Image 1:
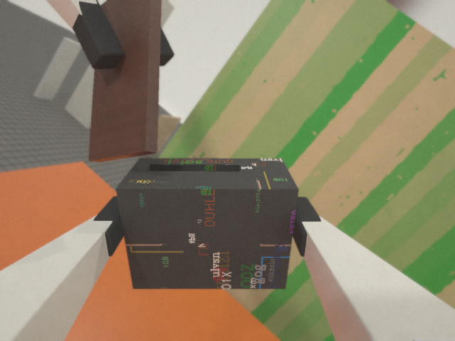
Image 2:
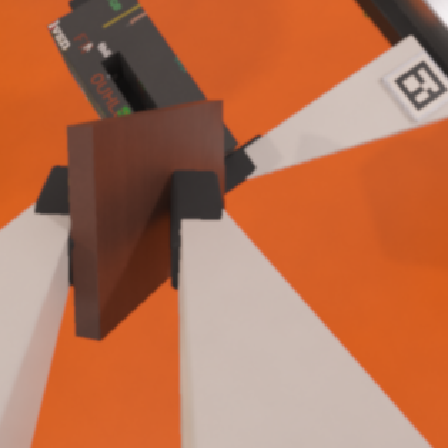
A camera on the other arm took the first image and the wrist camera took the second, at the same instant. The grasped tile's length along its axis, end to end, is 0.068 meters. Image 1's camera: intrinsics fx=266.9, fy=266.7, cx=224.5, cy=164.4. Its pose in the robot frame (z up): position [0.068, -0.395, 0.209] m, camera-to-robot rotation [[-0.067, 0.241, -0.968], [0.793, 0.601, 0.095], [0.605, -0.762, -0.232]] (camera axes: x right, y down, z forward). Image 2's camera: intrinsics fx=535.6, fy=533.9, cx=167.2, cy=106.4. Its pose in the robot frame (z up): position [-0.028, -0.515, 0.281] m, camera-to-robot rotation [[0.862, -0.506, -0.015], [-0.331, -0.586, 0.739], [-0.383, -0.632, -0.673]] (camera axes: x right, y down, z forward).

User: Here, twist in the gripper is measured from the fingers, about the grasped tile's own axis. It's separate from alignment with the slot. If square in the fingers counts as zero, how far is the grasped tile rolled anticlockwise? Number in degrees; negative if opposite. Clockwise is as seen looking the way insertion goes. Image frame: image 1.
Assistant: 4
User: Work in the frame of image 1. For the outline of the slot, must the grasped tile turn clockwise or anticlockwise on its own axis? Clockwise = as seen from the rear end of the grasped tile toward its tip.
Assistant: anticlockwise
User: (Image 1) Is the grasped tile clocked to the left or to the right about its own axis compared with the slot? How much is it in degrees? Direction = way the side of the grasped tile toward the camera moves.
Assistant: 36 degrees left
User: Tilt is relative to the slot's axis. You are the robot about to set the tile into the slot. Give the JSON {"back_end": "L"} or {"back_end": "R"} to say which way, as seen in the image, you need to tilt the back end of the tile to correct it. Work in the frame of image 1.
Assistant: {"back_end": "L"}
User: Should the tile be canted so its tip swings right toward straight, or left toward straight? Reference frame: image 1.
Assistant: Right
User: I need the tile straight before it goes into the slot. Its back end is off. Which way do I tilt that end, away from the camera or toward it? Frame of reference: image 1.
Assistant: Toward the camera.
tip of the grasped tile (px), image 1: [119, 157]
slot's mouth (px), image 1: [193, 167]
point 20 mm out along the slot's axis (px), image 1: [191, 119]
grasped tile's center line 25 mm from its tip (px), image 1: [123, 93]
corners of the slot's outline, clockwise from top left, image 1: [149, 164], [239, 164], [240, 171], [145, 171]
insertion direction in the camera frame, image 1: [-0.01, 0.92, 0.39]
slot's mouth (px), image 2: [143, 106]
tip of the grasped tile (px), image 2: [216, 162]
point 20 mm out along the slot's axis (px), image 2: [141, 87]
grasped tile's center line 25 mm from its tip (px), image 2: [182, 180]
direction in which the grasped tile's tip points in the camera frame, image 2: [0.40, -0.08, 0.91]
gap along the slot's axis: 7.1 mm
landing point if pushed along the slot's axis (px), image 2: [213, 166]
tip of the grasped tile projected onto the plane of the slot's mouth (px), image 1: [122, 174]
